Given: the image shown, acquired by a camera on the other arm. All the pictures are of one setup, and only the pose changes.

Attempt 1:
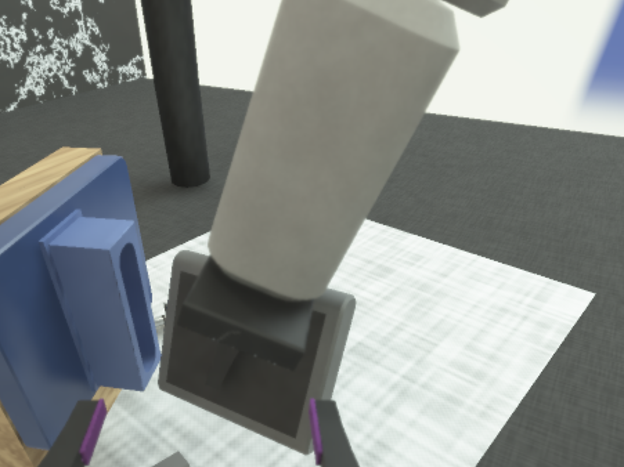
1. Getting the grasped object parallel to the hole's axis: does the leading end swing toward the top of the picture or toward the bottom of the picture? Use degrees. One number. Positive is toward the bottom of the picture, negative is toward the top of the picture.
11.3
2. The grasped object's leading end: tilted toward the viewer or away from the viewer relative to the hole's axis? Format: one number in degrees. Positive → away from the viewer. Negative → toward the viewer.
17.6
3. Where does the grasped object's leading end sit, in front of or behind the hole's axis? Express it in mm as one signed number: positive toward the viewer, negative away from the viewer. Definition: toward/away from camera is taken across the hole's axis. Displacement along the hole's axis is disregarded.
-0.9
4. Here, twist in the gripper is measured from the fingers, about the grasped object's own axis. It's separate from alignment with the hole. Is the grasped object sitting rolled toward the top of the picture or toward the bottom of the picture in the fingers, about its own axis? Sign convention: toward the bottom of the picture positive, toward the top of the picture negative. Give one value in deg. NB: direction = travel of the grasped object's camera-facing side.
-25.0
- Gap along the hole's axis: 14.3 mm

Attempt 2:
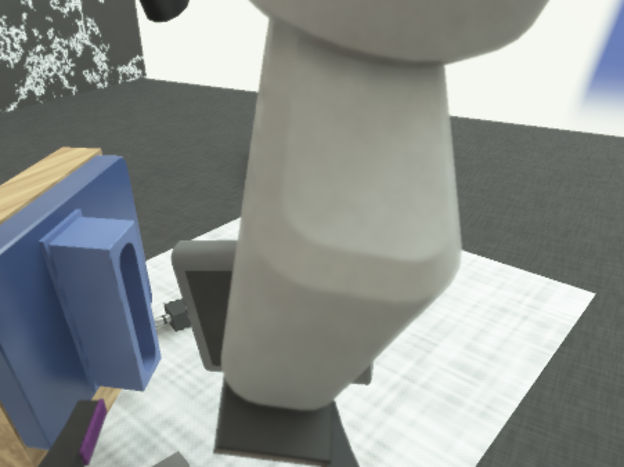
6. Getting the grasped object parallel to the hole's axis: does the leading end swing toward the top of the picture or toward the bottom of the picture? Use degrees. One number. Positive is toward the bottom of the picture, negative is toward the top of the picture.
-2.8
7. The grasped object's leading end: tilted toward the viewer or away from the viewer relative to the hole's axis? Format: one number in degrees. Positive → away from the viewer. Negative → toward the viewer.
9.4
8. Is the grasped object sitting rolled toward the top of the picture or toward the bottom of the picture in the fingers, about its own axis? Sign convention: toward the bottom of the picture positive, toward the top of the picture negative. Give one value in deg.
-24.9
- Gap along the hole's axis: 22.3 mm

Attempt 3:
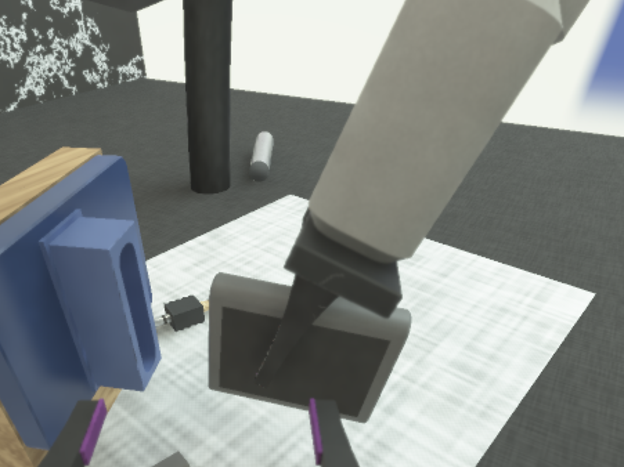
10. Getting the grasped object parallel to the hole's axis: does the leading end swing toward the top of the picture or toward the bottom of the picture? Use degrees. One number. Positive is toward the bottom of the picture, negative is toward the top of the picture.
5.8
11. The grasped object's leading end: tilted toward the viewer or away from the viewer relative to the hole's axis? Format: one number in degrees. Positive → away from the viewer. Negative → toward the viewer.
-4.1
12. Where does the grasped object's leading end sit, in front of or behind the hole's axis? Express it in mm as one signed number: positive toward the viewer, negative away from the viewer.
0.0
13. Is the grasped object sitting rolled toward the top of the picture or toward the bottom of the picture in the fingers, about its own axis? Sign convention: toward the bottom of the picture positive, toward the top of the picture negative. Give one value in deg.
15.2
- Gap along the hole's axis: 30.5 mm

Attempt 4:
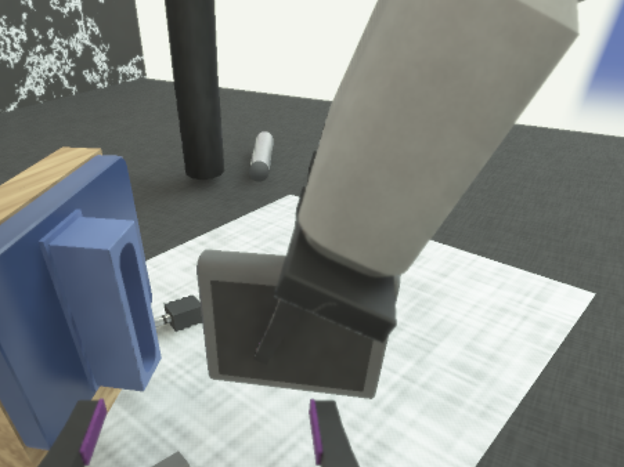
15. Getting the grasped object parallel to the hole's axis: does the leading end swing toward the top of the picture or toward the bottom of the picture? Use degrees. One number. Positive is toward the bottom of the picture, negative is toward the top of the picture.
0.0
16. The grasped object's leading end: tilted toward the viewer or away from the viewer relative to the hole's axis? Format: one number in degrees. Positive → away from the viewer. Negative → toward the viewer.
0.0
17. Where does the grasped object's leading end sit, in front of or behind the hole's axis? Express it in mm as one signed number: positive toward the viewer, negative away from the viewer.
0.0
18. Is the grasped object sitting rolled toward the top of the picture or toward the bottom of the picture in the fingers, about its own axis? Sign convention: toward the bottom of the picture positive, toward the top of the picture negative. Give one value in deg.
0.0
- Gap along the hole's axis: 27.7 mm
